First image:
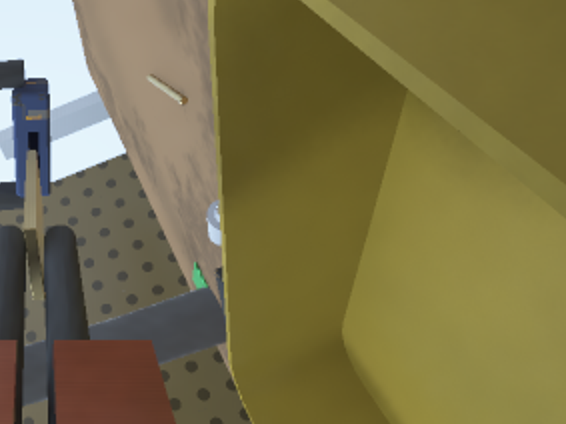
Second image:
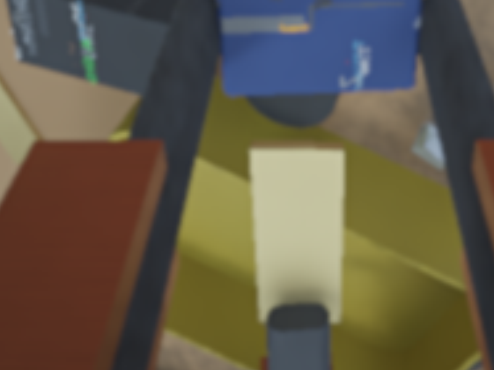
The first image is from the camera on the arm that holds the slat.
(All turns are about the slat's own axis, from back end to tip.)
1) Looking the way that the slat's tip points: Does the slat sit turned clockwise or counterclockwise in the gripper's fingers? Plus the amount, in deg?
counterclockwise, 6 degrees
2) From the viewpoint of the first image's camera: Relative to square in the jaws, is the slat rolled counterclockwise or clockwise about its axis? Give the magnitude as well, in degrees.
counterclockwise, 6 degrees
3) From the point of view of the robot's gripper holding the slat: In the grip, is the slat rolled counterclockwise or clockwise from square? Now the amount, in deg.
counterclockwise, 6 degrees
